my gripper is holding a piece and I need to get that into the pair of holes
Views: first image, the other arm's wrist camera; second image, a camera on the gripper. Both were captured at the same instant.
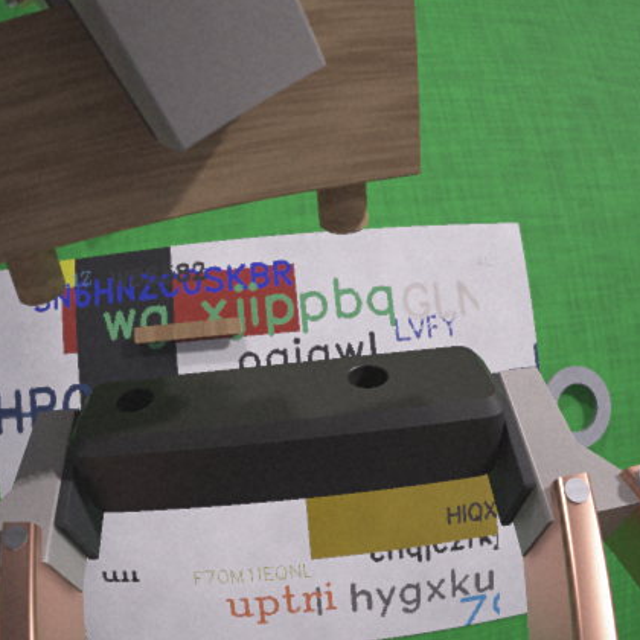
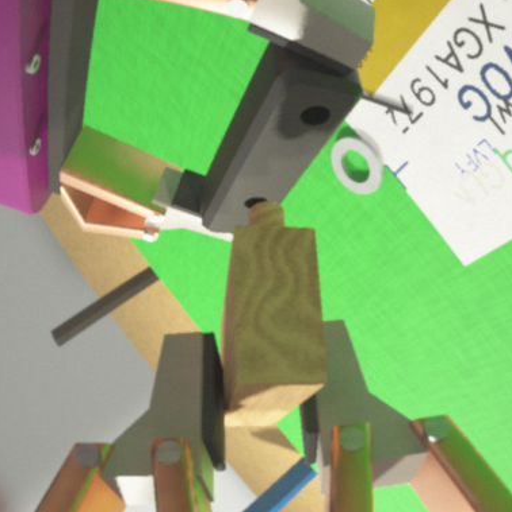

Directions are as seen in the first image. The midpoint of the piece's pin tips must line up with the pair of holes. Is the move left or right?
right
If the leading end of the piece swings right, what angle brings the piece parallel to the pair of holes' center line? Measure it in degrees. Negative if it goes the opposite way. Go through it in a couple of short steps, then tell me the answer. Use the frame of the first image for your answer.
Leading end at (195, 257)
10 mm back along its center line: (181, 186)
If it were straight, that would be at (182, 185)
The difference has a component of 1.4 px left
At about 8.0 px/mm, that's 1.4 / 8.0 = 0.2 mm
Its tail end leans asin(0.2 / 10) = 1° that way, so its leading end points right
So: -1
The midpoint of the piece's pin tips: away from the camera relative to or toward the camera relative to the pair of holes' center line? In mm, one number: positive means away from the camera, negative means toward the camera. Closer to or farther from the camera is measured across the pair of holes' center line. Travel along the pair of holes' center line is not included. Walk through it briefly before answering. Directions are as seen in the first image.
The first image: leading end at (195, 257), pair of holes at (248, 388)
The second image: leading end at (254, 256), pair of holes at (282, 164)
Let g be the gap along the axis, d the offset away from the first image's camera, and s the offset to the right in the first image
s ≈ -4.6 mm
In the first image it looks 18.0 mm out along the axis: 0.83 g + 0.56 d + 0.02 s = 18.0
In the second image it looks -8.6 mm across the axis (right is positive): 0.95 d - 0.31 s = -8.6
Solving: g = 28.9 mm, d = -10.6 mm
So: -10.6
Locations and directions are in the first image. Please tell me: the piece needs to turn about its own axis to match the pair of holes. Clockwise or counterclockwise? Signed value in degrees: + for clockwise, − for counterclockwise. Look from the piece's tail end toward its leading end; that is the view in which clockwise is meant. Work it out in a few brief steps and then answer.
Across its leading end, its midline runs from (21, 301) to (365, 223)
Matched to the pair of holes, that would run from (31, 283) to (377, 237)
So it's rolled about 13° counterclockwise
So: +13
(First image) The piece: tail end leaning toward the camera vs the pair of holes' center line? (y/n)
yes
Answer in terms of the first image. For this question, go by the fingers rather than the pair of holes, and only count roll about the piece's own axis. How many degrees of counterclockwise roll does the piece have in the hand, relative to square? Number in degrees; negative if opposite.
-9
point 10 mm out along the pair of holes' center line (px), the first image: (240, 338)
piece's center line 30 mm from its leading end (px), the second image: (259, 389)
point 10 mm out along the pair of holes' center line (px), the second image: (286, 196)
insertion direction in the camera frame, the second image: [-0.07, -0.94, 0.34]
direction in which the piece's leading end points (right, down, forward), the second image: [-0.03, -0.93, 0.37]
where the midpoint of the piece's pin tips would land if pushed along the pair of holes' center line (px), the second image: (246, 152)
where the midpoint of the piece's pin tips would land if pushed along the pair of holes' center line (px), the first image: (228, 430)
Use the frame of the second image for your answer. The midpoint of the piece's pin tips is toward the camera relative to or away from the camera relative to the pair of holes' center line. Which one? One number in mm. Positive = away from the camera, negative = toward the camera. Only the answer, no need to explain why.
-7.3
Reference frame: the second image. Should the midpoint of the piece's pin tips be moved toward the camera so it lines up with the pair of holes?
no
